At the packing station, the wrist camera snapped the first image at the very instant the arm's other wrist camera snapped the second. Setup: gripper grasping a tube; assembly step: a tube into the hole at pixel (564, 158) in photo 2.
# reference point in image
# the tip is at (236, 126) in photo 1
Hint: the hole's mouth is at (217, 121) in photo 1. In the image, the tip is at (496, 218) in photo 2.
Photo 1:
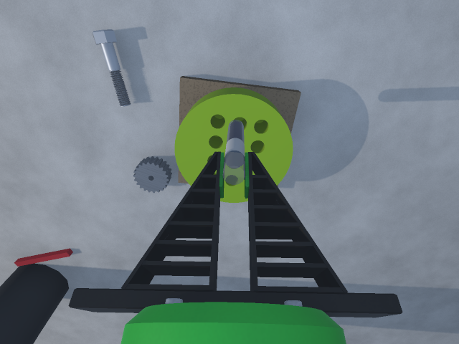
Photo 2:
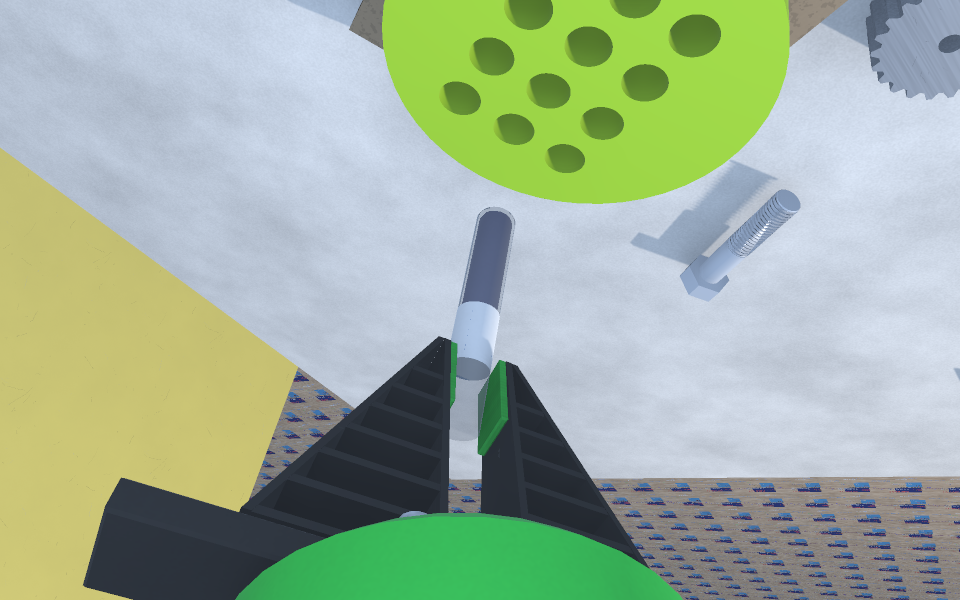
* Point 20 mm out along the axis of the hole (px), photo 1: (216, 129)
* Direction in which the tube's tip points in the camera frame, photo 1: [0.04, -0.52, 0.85]
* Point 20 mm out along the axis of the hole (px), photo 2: (555, 211)
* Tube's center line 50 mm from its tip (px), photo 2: (465, 379)
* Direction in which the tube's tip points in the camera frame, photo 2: [0.16, -0.81, 0.57]
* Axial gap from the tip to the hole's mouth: 27 mm
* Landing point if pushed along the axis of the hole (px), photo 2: (513, 148)
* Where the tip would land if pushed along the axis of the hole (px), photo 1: (236, 116)

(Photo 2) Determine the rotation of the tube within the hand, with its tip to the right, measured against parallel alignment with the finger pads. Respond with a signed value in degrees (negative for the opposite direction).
-1

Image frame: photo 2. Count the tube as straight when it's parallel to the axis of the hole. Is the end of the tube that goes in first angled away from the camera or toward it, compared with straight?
away

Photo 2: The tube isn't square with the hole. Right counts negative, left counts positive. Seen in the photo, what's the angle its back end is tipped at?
-2°

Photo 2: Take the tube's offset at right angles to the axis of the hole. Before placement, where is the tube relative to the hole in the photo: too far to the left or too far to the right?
It's too far to the left.

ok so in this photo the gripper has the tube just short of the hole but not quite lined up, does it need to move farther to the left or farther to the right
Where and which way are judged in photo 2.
farther to the right
